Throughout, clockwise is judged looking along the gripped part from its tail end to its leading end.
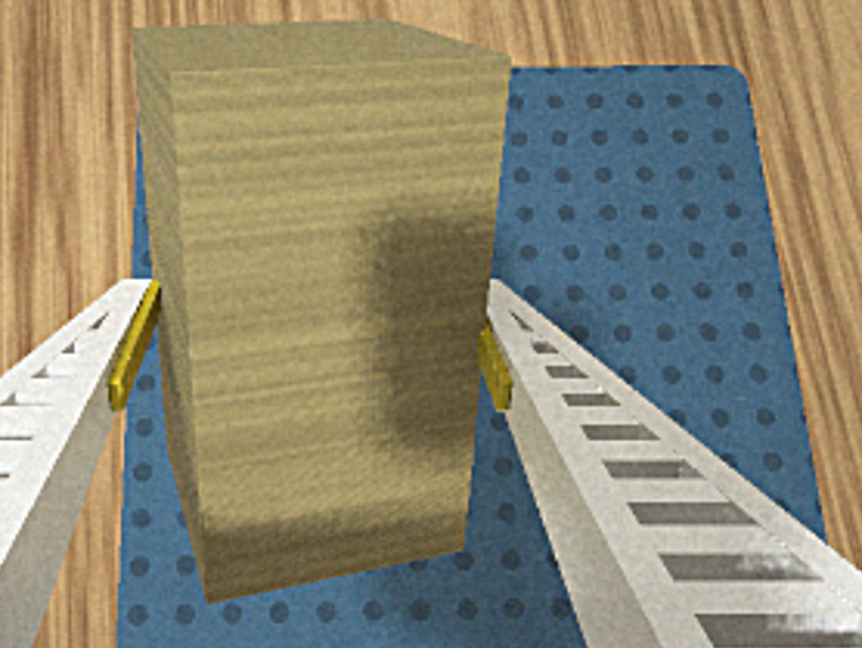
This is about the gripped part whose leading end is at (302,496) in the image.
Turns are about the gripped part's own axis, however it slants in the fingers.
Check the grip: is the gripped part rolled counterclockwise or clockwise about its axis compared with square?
counterclockwise
